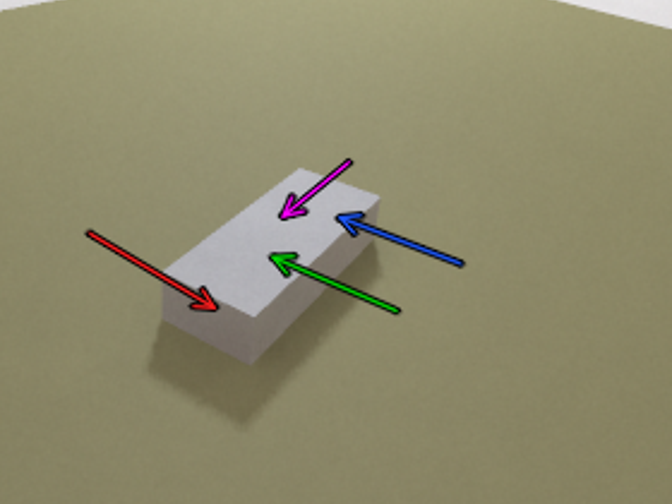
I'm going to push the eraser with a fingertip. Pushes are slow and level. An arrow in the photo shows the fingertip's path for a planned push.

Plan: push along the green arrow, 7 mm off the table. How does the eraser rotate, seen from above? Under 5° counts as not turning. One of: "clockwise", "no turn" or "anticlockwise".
clockwise
